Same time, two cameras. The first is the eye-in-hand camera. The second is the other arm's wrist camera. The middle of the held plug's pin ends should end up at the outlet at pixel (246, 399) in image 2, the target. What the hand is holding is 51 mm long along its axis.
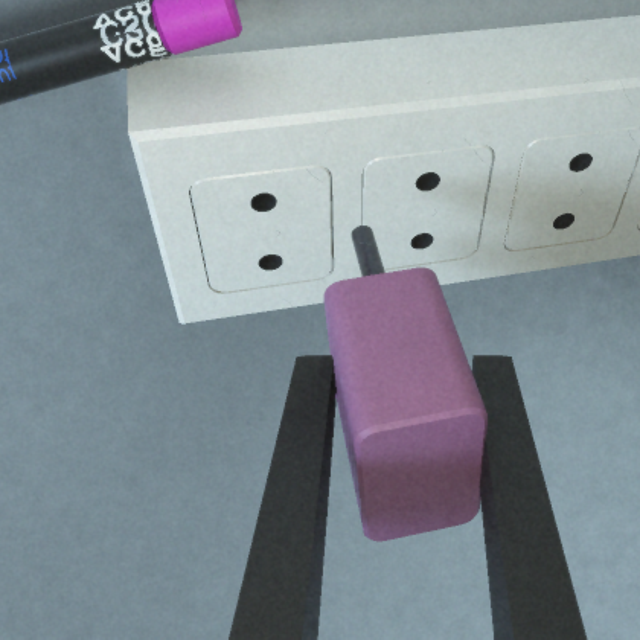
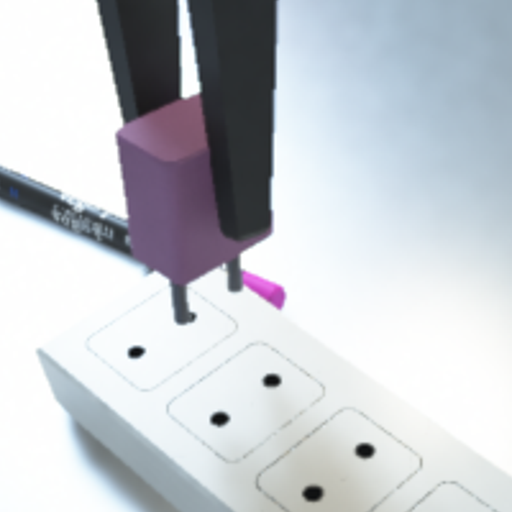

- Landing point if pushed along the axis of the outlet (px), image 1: (347, 204)
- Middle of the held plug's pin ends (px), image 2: (209, 305)
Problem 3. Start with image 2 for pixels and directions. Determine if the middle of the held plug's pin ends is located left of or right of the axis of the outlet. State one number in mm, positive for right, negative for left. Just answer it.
-5.4
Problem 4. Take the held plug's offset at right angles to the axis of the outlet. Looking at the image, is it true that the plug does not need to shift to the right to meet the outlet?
No
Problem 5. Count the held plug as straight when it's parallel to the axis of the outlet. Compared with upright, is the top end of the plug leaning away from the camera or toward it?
away
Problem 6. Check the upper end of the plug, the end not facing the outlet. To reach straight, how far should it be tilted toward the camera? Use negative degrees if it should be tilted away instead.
4°
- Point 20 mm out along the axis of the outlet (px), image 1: (448, 278)
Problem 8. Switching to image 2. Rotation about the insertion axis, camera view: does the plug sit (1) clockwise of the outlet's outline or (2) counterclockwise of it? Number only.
2
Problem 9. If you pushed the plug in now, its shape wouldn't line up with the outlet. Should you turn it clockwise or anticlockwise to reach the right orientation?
Turn it clockwise.
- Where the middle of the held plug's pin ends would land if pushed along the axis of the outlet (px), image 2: (218, 355)
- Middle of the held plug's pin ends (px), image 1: (364, 267)
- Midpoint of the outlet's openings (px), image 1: (424, 212)
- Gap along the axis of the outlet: 18.6 mm
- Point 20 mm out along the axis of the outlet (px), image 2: (237, 346)
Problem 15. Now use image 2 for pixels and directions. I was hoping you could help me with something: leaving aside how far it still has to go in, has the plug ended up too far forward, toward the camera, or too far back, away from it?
back
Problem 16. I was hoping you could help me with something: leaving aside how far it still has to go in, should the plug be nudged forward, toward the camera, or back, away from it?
forward
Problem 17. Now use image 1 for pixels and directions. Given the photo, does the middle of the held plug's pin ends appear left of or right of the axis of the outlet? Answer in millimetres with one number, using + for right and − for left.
-16.0
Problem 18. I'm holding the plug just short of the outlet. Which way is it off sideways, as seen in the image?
Left.
